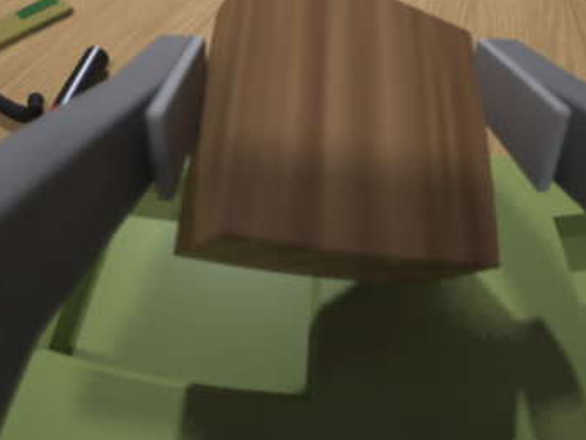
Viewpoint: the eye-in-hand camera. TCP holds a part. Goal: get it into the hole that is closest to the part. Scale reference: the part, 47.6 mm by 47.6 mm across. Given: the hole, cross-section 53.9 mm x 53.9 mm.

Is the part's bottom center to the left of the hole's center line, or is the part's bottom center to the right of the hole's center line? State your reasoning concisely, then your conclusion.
Bottom at [313, 153], hole at [189, 263]
Gap along the axis ≈ 25.7 mm
Pushed straight in, it lands at [312, 228]
Its miss has a component of 127.5 px to the right
Scale that way ≈ 4.46 px/mm
Offset = 127.5 / 4.46 = 28.6 mm
Answer: right
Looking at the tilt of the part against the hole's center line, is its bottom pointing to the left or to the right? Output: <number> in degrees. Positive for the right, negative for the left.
-22
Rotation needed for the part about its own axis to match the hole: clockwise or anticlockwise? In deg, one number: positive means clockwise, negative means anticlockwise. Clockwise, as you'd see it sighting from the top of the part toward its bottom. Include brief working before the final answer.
Across its bottom, its midline runs from [307, 273] to [318, 53]
Matched to the hole, that would run from [296, 271] to [326, 56]
So it's rolled about 5° anticlockwise
Answer: 5
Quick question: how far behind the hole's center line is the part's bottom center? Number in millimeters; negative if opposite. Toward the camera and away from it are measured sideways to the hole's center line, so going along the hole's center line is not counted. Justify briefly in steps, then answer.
Bottom at [313, 153], hole at [189, 263]
Gap along the axis ≈ 25.7 mm
Pushed straight in, it lands at [312, 228]
Its miss has a component of 18.3 px away from the viewer
Scale that way ≈ 3.68 px/mm
Offset = 18.3 / 3.68 = 5.0 mm
Answer: 5.0
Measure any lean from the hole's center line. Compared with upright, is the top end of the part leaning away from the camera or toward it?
toward
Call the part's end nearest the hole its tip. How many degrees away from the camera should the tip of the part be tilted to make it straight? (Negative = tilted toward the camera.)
-28°
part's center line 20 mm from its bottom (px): [373, 113]
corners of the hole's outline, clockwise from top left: [116, 164], [316, 179], [304, 391], [43, 346]
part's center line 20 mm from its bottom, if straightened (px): [315, 69]
